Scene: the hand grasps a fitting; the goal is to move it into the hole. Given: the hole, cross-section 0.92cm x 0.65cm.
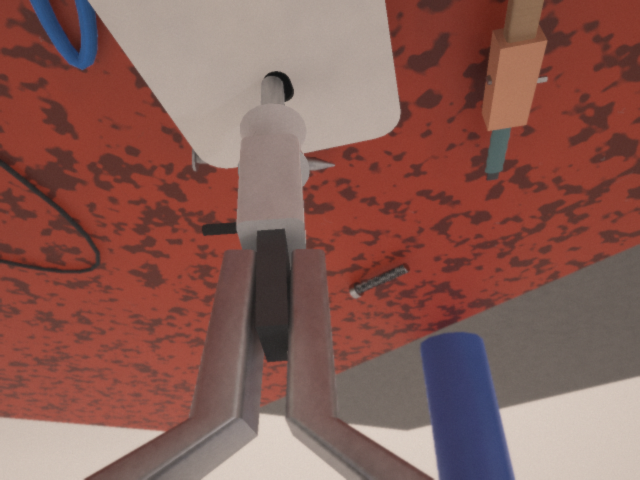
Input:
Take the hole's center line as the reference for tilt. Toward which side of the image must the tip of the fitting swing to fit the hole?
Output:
Right

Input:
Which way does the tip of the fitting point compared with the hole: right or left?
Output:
Left

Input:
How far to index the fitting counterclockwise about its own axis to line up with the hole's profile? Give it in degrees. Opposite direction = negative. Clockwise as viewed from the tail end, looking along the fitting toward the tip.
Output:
14

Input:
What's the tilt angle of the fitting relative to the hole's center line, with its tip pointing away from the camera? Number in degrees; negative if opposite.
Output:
3

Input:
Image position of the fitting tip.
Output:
(272, 89)

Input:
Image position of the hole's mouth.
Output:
(278, 87)

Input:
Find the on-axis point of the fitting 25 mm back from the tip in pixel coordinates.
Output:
(273, 152)

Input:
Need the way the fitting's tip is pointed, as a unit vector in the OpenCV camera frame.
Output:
[-0.07, -0.80, 0.59]

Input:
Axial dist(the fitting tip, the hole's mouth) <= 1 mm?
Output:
yes

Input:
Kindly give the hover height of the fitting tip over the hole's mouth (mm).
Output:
0.4

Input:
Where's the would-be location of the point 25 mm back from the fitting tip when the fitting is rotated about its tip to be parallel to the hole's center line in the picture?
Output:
(268, 156)

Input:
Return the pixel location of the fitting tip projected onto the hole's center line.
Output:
(278, 88)

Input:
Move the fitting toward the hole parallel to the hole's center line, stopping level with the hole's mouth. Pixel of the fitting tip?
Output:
(272, 88)
